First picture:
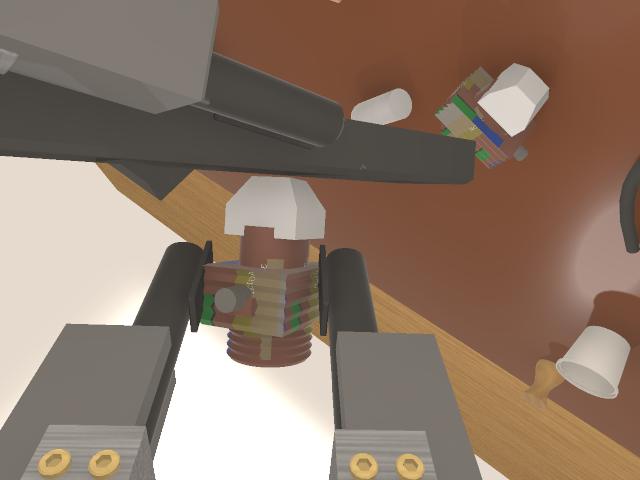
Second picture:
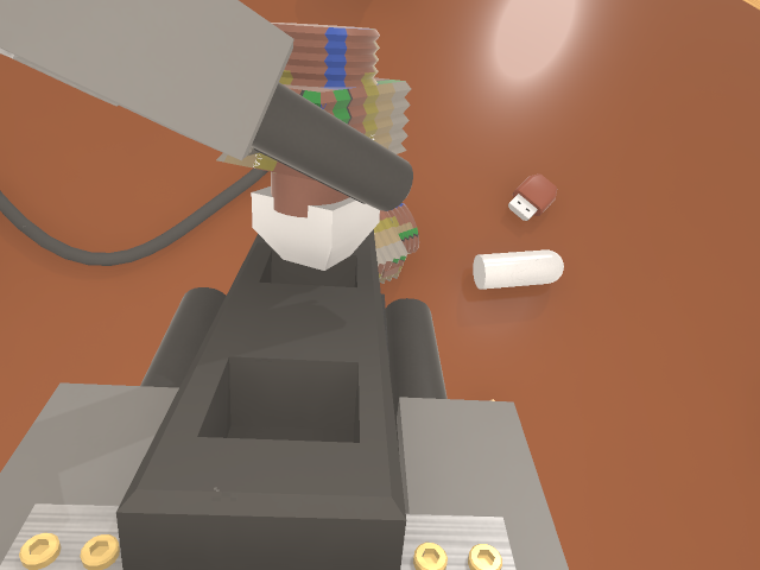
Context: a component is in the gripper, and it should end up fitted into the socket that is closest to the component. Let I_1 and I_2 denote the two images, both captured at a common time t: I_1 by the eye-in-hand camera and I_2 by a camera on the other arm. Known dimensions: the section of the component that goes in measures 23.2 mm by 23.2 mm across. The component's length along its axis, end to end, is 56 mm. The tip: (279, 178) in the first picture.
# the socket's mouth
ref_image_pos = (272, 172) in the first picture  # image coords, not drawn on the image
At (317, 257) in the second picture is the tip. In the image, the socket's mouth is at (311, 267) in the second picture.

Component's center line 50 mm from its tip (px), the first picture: (270, 337)
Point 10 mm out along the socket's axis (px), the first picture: (271, 205)
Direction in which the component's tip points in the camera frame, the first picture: [0.06, -1.00, -0.05]
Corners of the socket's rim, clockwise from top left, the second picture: (271, 250), (356, 255), (357, 287), (258, 282)
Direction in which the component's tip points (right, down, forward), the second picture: [-0.06, 0.91, 0.42]
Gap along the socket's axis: 1.7 mm
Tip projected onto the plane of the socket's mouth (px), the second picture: (317, 263)
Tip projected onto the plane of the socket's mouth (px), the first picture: (279, 173)

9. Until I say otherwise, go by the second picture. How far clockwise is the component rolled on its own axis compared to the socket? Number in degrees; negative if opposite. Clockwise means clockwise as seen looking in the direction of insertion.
+31

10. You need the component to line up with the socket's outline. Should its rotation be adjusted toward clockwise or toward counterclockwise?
It should be adjusted toward counterclockwise.

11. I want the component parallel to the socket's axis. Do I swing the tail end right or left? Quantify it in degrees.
Right, 1 deg

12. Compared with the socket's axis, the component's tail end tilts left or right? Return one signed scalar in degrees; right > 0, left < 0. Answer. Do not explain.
-1

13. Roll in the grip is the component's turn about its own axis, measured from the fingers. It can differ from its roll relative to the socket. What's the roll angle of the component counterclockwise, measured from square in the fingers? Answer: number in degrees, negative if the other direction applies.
+24

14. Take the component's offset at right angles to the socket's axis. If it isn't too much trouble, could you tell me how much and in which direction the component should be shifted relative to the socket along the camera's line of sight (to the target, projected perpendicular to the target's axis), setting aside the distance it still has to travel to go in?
3.4 mm toward the camera

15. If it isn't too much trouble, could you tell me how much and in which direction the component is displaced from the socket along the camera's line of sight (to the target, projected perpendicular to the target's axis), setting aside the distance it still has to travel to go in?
3.4 mm away from the camera

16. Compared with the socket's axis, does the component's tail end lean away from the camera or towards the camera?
Towards

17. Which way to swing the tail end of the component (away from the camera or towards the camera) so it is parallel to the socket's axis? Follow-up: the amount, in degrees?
Away, 2 deg
